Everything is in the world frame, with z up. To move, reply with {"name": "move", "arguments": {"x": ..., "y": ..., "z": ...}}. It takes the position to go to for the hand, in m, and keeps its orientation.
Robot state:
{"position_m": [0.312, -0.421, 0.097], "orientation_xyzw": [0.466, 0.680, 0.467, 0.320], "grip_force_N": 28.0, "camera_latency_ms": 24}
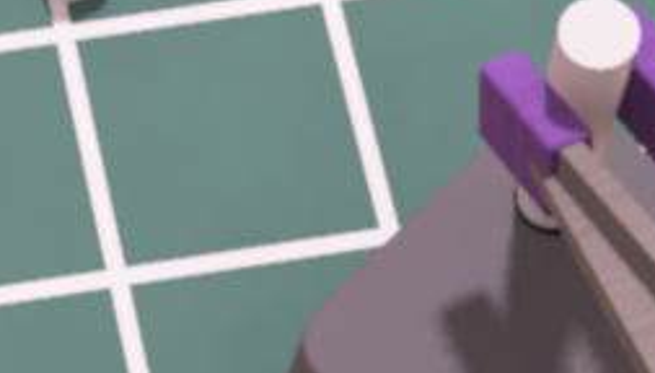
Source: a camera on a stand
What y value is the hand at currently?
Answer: -0.421

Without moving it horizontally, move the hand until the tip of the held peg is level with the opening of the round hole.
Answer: {"name": "move", "arguments": {"x": 0.312, "y": -0.421, "z": 0.095}}

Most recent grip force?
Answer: 28.0 N
